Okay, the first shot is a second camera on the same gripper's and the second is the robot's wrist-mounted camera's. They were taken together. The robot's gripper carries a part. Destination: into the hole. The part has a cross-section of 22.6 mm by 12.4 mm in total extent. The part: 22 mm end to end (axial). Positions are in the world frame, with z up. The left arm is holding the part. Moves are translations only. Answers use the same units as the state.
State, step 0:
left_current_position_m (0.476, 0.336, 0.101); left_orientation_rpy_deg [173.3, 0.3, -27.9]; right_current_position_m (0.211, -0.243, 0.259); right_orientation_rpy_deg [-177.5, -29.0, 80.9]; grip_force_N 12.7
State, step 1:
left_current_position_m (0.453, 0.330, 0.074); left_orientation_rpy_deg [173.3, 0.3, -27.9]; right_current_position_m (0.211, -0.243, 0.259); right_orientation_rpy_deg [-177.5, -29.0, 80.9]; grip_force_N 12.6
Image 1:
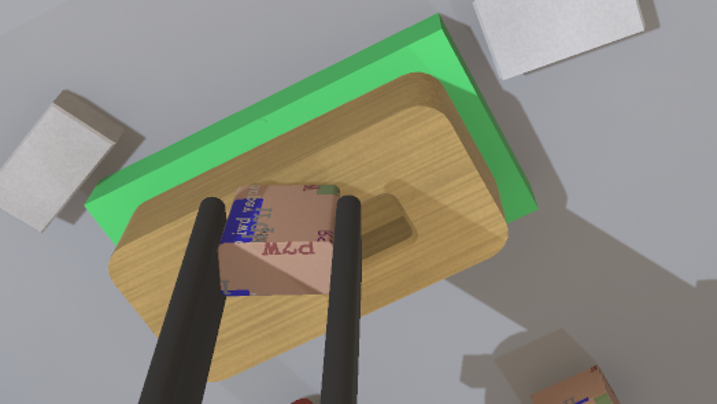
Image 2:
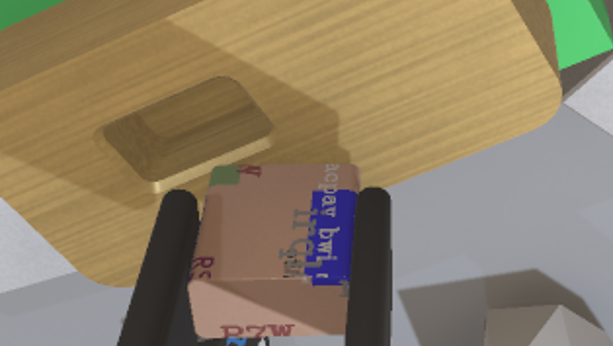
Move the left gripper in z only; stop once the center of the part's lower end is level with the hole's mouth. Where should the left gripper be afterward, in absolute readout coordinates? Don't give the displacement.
(0.453, 0.330, 0.072)
